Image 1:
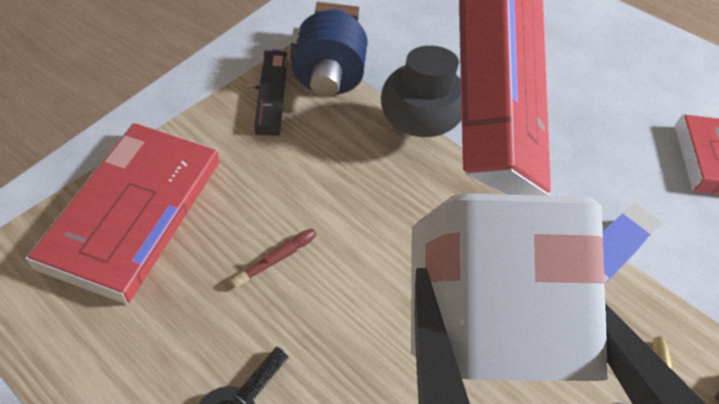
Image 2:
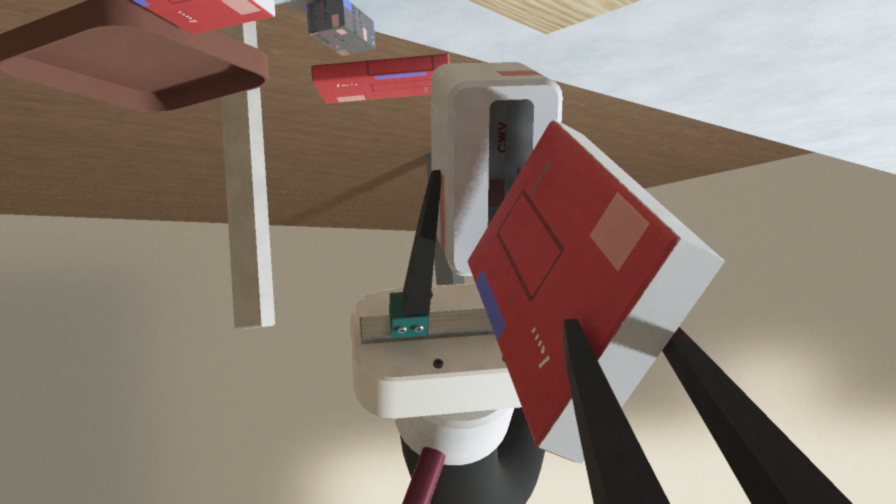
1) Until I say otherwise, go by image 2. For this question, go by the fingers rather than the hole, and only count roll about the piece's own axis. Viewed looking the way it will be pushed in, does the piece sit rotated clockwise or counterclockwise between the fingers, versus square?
clockwise
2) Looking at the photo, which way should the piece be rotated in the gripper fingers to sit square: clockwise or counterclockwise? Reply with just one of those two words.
counterclockwise
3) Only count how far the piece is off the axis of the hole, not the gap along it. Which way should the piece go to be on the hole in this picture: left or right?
left
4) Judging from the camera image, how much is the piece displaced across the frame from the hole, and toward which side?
3.3 mm toward the right
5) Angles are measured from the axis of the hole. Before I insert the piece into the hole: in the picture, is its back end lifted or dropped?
Dropped
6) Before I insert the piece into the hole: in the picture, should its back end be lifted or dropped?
Lifted
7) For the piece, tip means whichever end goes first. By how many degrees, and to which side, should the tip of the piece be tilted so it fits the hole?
2° to the left
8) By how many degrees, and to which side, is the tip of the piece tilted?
2° to the right
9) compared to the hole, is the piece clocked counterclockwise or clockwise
clockwise
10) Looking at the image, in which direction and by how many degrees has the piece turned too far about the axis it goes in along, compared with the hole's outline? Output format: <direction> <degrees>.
clockwise 29
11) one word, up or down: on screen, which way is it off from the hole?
down
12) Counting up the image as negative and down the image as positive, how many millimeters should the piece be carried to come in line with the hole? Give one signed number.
-3.6 mm
